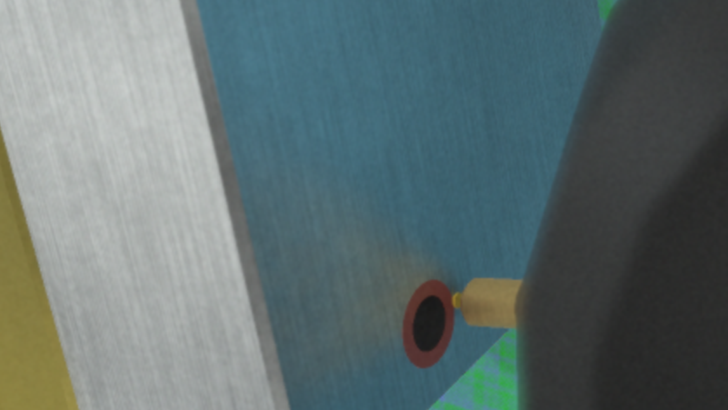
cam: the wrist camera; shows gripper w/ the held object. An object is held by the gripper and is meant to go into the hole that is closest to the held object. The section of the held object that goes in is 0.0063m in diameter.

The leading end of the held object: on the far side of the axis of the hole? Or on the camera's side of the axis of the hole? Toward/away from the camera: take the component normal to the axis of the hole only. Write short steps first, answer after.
Tip at (469, 301), hole at (429, 323)
Gap along the axis ≈ 1.5 mm
Pushed straight in, it lands at (459, 300)
Its miss has a component of 27.1 px away from the camera
Scale that way ≈ 4.34 px/mm
Offset = 27.1 / 4.34 = 6.2 mm
Answer: Far side
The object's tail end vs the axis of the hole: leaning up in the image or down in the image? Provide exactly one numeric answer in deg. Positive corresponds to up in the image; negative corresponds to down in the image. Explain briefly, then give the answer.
Tip at (469, 301)
10 mm back along its center line: (534, 304)
If it were straight, that would be at (533, 305)
The difference has a component of 0.4 px up in the image
At about 7.82 px/mm, that's 0.4 / 7.82 = 0.1 mm
Its tail end leans asin(0.1 / 10) = 1° that way, so its tip points down in the image
Answer: 1
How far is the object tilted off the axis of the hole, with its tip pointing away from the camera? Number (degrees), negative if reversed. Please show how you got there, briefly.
Tip at (469, 301)
10 mm back along its center line: (534, 304)
If it were straight, that would be at (533, 305)
The difference has a component of 0.7 px away from the camera
At about 3.77 px/mm, that's 0.7 / 3.77 = 0.2 mm
Its tail end leans asin(0.2 / 10) = 1° that way, so its tip points towards the camera
Answer: -1
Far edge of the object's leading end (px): (477, 302)
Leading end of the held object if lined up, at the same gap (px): (439, 324)
